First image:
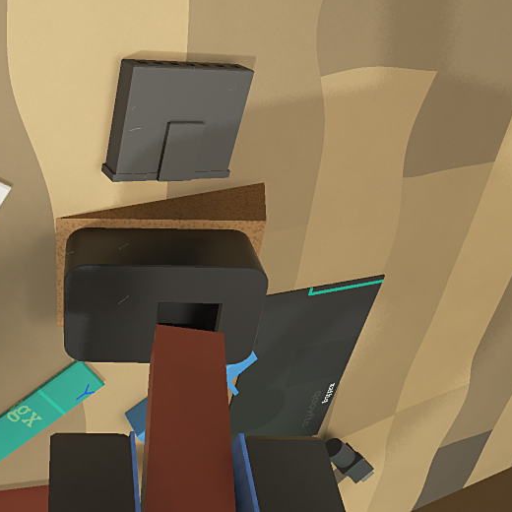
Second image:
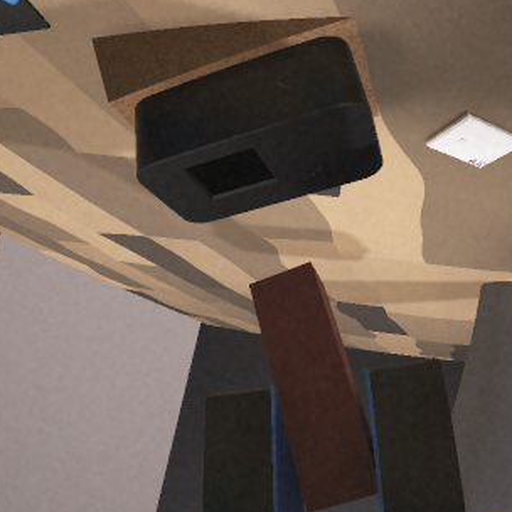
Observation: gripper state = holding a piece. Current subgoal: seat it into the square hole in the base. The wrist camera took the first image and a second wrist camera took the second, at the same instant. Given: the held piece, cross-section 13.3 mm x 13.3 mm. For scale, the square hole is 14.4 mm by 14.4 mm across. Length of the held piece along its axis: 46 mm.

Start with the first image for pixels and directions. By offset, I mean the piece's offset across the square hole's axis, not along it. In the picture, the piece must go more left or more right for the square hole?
More right
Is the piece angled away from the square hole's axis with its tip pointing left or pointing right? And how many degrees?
9° right
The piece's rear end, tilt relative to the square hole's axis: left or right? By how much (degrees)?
9° left
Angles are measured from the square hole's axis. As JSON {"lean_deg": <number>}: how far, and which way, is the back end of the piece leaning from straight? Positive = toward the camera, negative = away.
{"lean_deg": -4}
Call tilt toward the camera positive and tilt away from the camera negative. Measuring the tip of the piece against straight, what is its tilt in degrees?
+4°
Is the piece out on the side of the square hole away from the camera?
No
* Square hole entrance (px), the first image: (186, 327)
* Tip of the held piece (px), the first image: (185, 350)
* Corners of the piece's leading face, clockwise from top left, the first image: (156, 324), (223, 333), (212, 375), (149, 366)
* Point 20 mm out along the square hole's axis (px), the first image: (200, 386)
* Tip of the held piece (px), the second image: (288, 284)
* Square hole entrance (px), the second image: (232, 175)
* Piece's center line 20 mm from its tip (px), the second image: (313, 373)
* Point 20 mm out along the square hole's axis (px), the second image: (244, 265)
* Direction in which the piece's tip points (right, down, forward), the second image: [-0.21, -0.80, 0.57]
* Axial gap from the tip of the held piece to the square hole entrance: 22 mm
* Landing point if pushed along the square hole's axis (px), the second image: (272, 192)
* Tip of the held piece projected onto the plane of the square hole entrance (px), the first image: (171, 287)
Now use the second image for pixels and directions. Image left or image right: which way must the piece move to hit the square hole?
Image left
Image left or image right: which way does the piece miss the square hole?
Image right
